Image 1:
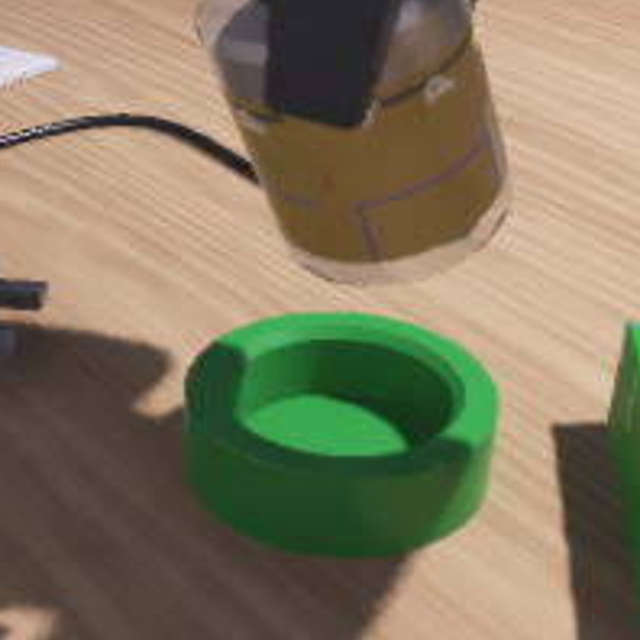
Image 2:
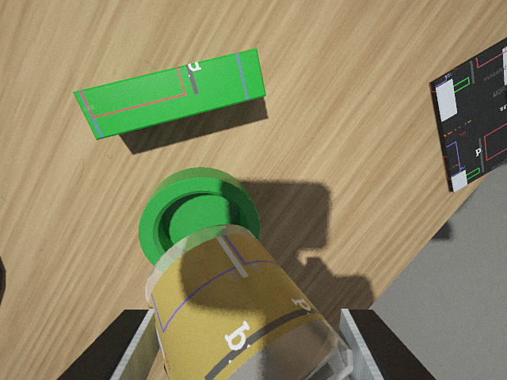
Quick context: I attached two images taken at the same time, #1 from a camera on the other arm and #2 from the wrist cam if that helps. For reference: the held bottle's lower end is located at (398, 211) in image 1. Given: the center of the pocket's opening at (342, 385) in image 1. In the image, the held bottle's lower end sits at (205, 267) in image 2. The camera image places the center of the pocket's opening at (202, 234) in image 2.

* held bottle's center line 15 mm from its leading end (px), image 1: (376, 141)
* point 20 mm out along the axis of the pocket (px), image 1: (347, 286)
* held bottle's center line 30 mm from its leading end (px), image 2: (251, 351)
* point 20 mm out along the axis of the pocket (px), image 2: (202, 259)
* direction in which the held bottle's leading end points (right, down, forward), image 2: [-0.52, -0.49, 0.70]
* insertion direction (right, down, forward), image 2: [-0.20, -0.36, 0.91]
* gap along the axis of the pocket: 36.1 mm
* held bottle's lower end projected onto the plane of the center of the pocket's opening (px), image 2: (203, 218)
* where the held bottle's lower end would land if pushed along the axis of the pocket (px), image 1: (385, 397)

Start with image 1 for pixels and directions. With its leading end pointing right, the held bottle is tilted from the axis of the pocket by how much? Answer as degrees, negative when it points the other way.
16

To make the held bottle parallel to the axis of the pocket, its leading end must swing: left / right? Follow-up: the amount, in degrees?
left, 16 degrees

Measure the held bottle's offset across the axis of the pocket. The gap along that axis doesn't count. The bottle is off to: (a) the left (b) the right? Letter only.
b

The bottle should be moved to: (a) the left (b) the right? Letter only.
a

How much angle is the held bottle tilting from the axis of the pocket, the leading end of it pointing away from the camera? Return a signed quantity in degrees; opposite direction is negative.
18

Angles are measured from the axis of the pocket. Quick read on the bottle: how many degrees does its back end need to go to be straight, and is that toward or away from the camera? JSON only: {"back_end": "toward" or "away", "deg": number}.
{"back_end": "away", "deg": 18}

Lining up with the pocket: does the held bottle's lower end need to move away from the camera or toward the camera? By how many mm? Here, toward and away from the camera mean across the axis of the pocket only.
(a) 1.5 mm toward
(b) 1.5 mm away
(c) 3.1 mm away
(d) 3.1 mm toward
c

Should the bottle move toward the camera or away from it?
away
